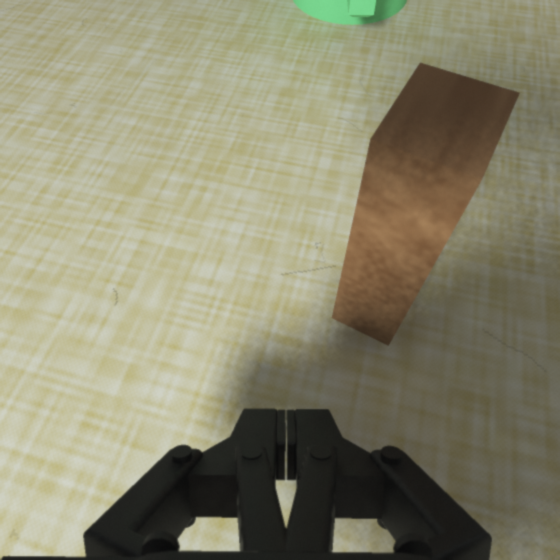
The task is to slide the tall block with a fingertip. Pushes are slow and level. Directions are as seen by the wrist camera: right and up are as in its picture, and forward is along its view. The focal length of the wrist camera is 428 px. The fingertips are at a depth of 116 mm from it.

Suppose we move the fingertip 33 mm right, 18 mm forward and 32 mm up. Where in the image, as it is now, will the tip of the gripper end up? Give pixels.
(389, 304)

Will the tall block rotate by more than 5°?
Yes.

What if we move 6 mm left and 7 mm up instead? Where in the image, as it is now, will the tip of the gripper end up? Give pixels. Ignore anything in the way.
(263, 401)

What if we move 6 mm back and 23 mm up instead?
(286, 345)
